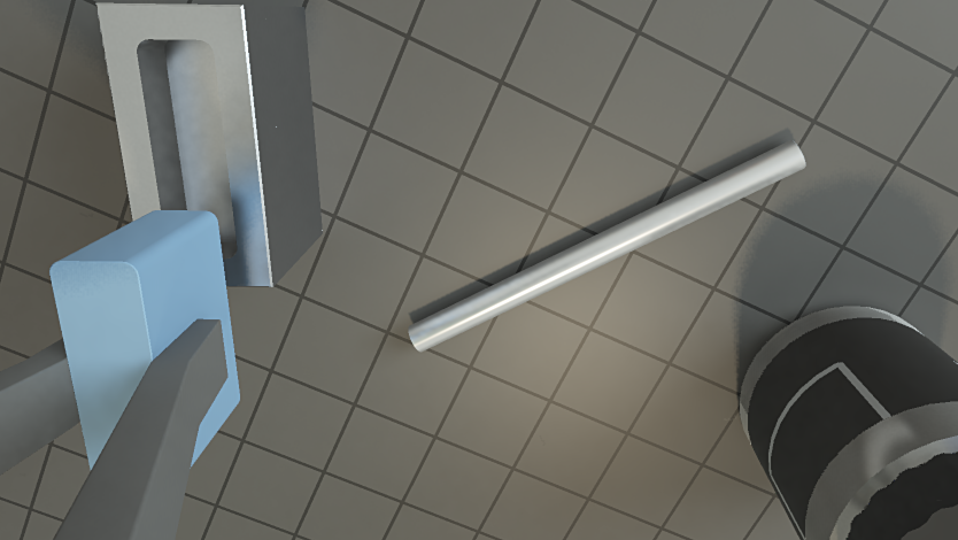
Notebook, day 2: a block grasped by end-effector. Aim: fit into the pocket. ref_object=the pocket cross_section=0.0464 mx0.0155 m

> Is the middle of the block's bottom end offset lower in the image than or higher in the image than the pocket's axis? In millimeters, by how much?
33 mm lower
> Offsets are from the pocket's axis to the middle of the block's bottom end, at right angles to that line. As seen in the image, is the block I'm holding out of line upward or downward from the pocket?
downward
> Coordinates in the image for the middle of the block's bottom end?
[195, 312]
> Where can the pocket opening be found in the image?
[189, 154]
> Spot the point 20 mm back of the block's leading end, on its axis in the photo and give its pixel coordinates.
[148, 355]
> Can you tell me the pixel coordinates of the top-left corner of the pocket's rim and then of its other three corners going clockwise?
[134, 39], [212, 40], [238, 259], [168, 258]
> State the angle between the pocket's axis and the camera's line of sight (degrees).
27
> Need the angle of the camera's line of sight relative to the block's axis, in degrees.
34
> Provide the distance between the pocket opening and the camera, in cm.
16.5 cm
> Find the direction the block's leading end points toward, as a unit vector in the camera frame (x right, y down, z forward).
[0.00, -0.31, 0.95]
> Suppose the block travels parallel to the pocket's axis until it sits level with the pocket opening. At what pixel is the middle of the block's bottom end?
[209, 299]
